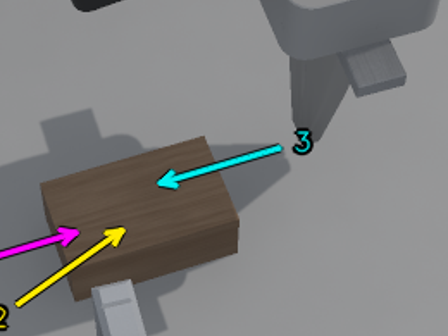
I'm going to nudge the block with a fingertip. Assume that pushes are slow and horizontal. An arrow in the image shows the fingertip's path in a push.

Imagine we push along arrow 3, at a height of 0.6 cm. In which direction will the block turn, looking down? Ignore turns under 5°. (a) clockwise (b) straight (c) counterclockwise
c
